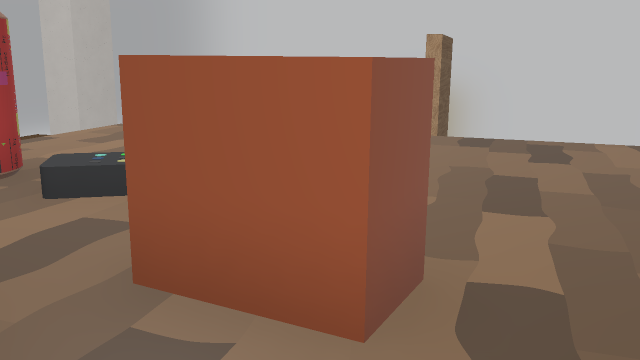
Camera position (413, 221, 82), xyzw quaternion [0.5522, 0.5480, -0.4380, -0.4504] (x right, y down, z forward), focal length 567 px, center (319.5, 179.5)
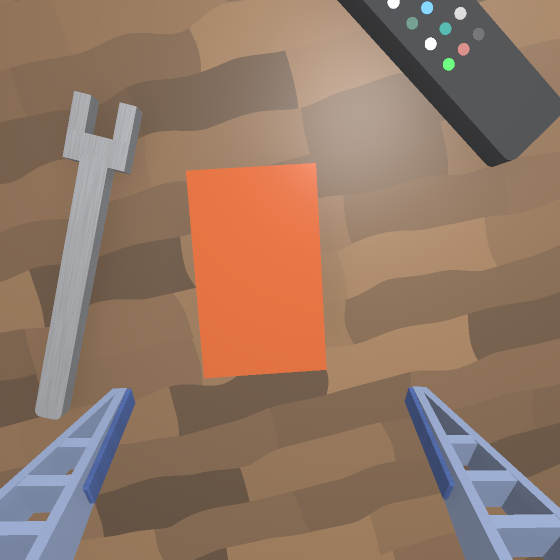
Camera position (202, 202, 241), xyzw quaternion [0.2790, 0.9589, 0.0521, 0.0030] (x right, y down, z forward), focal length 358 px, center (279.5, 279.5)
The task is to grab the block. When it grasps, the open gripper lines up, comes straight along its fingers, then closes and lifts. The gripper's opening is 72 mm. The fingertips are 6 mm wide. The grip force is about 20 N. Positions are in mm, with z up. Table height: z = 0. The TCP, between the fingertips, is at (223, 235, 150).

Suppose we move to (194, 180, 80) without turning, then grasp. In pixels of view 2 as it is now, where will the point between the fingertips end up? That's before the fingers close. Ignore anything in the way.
(259, 192)

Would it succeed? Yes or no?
Yes
